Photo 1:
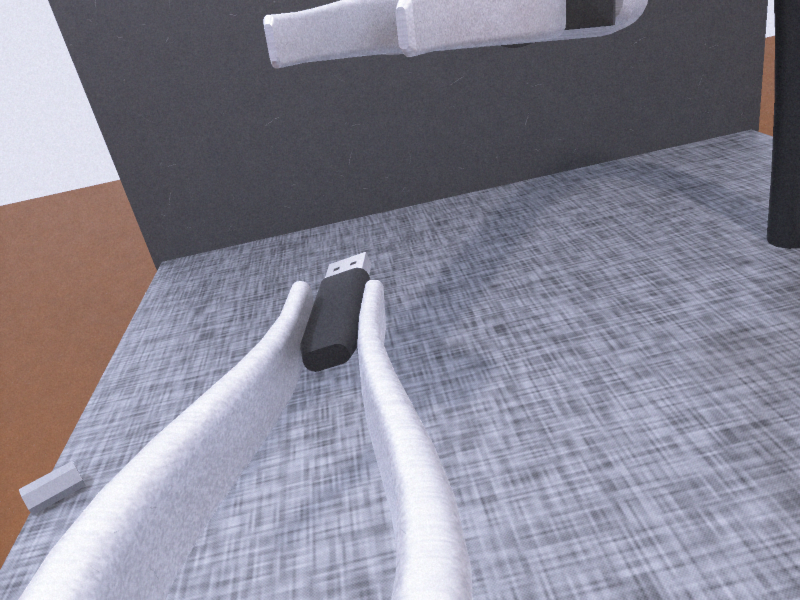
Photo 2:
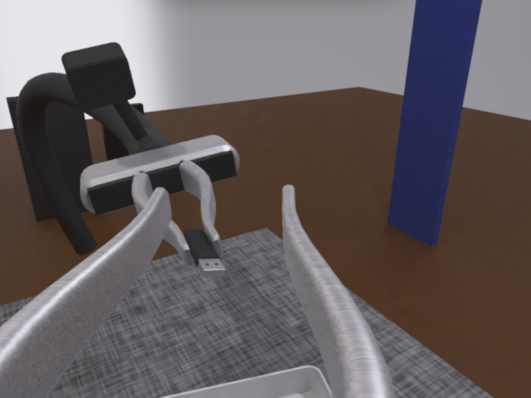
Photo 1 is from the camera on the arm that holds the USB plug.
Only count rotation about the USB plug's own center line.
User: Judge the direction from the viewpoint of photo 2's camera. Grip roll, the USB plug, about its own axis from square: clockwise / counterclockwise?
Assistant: clockwise
